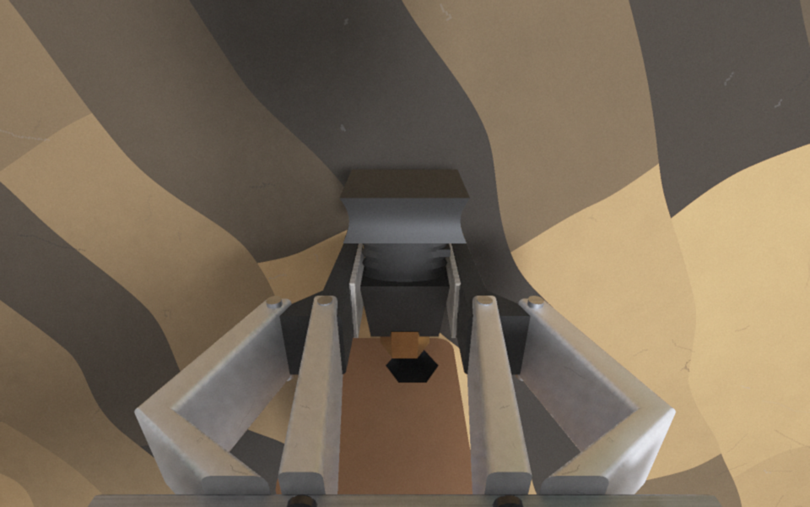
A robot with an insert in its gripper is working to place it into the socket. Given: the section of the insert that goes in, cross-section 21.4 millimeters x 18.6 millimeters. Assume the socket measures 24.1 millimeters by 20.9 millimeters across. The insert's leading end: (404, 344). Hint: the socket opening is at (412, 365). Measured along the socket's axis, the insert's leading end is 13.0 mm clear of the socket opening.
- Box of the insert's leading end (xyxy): [382, 331, 426, 358]
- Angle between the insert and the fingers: 90.0°
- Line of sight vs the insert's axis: 49.9°
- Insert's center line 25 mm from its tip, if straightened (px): (404, 295)
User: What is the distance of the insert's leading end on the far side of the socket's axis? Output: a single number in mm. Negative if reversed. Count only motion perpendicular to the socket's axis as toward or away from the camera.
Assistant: -1
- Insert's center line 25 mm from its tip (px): (404, 295)
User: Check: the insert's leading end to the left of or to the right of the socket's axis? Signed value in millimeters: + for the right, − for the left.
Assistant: -3
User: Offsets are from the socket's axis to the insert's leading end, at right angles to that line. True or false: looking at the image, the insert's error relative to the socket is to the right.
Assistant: False
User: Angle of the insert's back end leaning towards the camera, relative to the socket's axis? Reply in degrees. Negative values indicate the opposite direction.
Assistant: 0.0
